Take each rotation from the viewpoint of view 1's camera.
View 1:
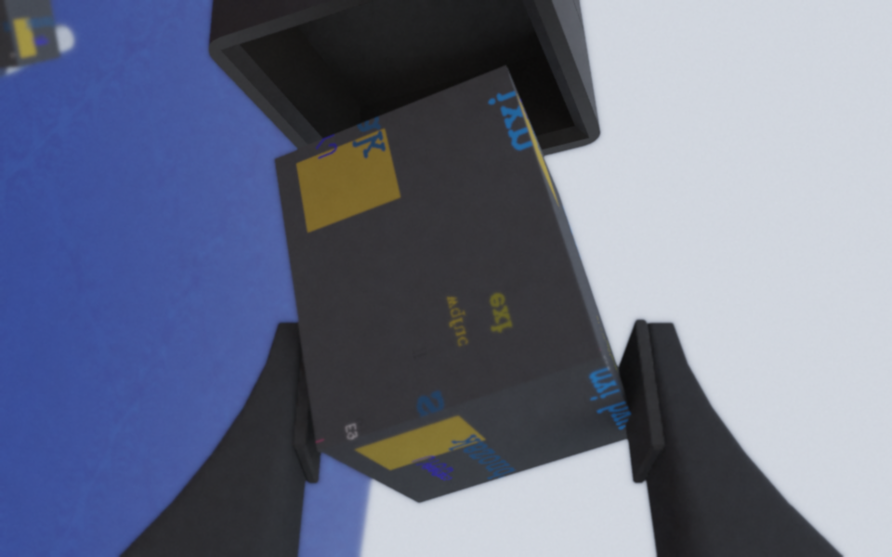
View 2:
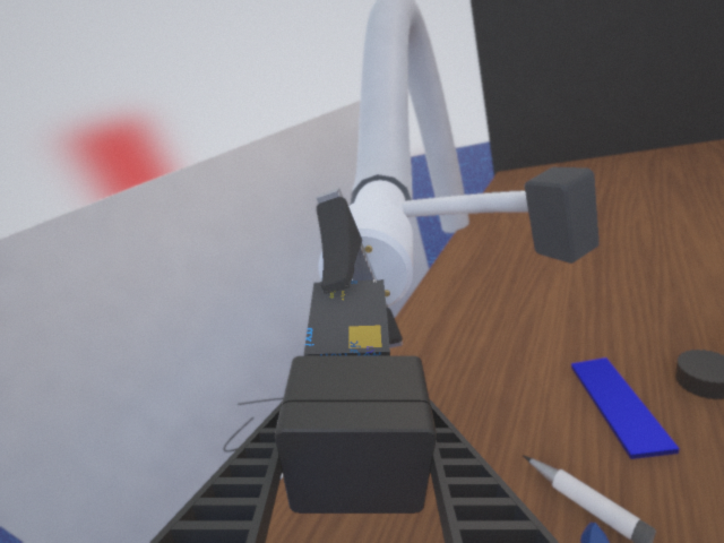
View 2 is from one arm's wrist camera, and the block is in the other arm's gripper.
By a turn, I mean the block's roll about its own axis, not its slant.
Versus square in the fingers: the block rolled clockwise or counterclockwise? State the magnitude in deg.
Counterclockwise, 19°
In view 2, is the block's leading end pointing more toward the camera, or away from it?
Toward
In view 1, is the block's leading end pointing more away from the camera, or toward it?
Away
